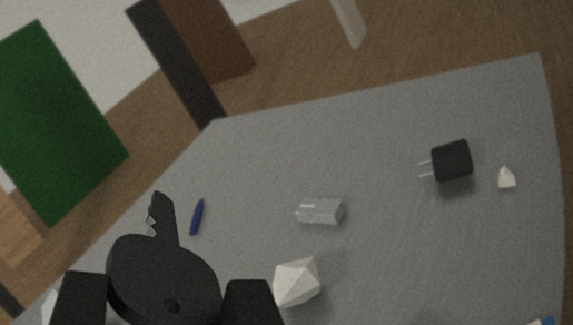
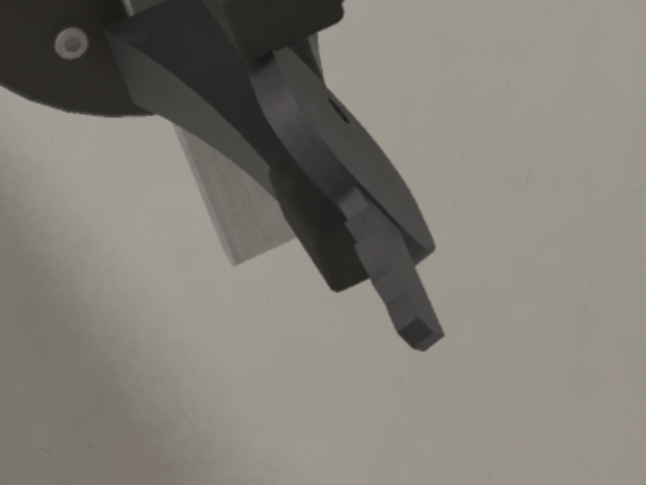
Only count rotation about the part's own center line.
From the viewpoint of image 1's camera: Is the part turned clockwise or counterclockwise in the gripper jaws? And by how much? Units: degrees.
clockwise, 20 deg
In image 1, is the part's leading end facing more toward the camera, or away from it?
away
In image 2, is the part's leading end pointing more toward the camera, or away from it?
toward
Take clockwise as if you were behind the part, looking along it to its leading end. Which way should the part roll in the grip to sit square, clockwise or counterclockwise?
counterclockwise
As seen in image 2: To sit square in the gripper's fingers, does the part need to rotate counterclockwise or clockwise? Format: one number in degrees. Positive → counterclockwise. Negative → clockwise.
-20
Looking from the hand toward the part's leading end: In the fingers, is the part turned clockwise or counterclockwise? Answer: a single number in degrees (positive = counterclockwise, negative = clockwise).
-20
